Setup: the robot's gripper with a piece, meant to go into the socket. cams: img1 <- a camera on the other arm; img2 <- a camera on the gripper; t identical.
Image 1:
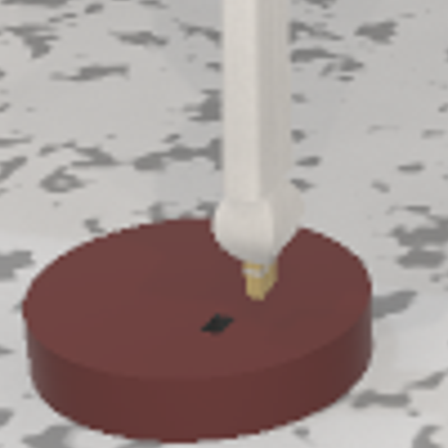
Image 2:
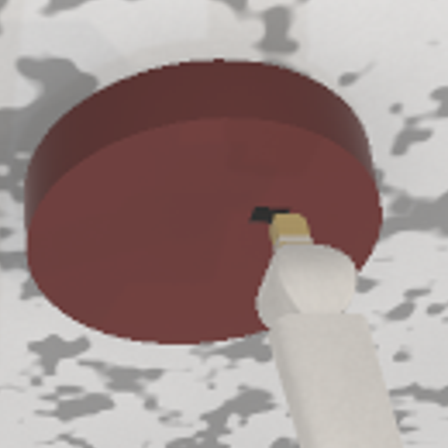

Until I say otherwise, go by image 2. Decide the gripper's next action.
Swing the piece's tail end 5° left and 2° away from the camera, pivoting on its tip. Shift the piece 1.7 mm left and 5.4 mm away from the camera. Then guide it straight in.
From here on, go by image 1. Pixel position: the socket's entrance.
[218, 324]
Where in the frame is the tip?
[260, 291]
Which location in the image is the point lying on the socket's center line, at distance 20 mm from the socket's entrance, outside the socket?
[207, 170]
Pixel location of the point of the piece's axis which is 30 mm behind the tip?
[256, 62]
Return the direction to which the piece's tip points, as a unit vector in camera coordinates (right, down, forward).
[-0.07, 0.85, 0.52]
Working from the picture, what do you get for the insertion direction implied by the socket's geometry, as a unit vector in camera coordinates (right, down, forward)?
[-0.02, 0.90, 0.44]
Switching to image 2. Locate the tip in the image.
[285, 219]
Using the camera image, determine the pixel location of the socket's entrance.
[269, 215]
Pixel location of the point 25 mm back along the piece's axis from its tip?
[339, 404]
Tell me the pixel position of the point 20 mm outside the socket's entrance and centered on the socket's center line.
[291, 360]
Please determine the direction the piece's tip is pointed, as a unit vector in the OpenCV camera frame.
[-0.12, -0.84, 0.53]
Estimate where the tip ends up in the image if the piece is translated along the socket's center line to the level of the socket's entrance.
[279, 182]
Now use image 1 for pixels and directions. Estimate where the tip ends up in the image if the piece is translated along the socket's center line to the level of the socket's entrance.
[262, 330]
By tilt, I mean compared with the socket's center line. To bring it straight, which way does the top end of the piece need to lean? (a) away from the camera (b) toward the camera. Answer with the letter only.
a
